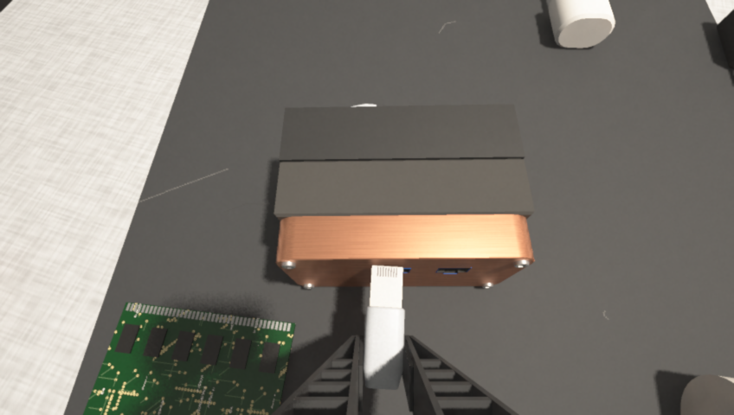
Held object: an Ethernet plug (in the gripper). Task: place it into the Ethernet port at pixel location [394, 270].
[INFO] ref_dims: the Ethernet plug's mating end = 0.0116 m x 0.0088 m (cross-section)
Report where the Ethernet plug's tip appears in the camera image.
[387, 267]
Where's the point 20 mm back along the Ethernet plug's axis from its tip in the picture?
[384, 321]
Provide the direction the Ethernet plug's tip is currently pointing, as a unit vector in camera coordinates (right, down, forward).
[0.06, -0.95, 0.30]
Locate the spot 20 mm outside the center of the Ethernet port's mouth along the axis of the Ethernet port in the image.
[395, 321]
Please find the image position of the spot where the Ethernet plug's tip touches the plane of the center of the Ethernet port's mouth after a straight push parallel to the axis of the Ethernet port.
[386, 265]
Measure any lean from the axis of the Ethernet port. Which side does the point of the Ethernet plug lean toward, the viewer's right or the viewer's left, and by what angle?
The viewer's right, 4°
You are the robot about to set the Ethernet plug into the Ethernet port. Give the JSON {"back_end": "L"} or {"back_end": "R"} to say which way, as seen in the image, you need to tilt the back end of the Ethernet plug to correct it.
{"back_end": "R"}
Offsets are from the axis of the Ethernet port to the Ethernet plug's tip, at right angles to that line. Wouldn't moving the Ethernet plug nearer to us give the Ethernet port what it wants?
No
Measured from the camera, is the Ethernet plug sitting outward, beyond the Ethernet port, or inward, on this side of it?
Inward
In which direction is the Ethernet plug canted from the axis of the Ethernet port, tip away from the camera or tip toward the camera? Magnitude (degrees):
6° toward
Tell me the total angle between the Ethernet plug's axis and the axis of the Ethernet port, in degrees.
7
